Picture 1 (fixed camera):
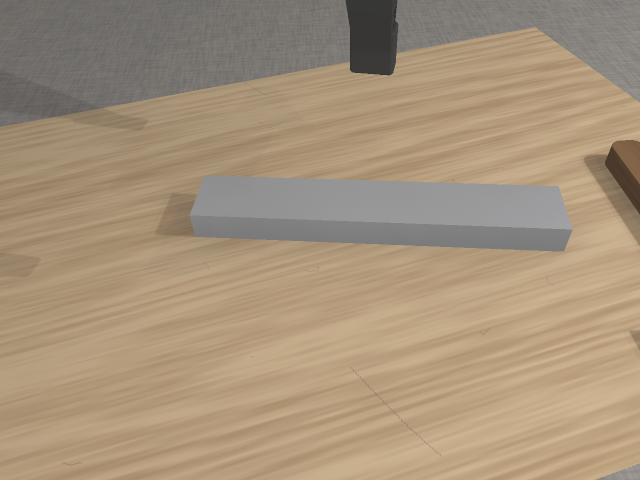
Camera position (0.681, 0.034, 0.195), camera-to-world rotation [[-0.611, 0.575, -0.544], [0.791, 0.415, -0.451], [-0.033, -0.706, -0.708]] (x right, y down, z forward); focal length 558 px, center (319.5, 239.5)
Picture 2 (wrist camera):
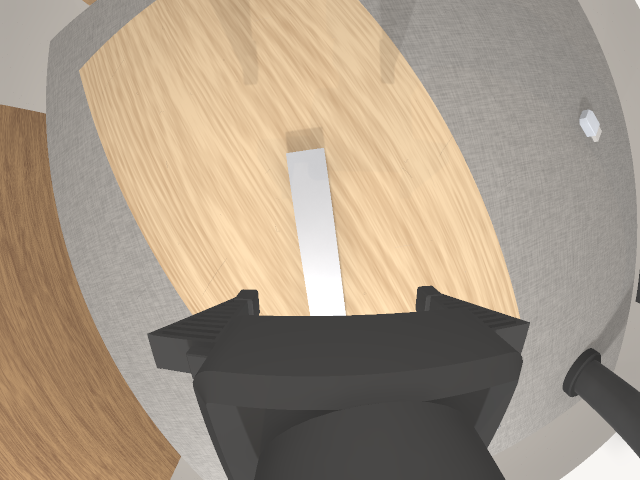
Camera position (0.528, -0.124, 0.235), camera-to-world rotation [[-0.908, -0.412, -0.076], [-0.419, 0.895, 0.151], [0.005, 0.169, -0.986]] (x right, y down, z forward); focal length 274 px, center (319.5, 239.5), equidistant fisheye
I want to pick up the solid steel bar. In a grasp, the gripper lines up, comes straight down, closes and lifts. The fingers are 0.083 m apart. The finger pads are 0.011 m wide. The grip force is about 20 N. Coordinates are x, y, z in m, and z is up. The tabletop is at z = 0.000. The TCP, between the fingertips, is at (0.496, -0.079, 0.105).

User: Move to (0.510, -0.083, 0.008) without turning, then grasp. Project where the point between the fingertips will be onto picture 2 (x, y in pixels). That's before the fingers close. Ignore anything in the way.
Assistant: (318, 247)

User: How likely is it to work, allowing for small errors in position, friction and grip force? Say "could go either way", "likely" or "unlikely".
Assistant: likely

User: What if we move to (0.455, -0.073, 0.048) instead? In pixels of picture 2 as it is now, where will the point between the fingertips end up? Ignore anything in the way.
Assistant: (378, 299)

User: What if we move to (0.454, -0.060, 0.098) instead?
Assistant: (387, 349)

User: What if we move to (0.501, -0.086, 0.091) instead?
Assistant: (334, 277)

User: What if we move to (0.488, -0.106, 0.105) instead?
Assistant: (376, 262)
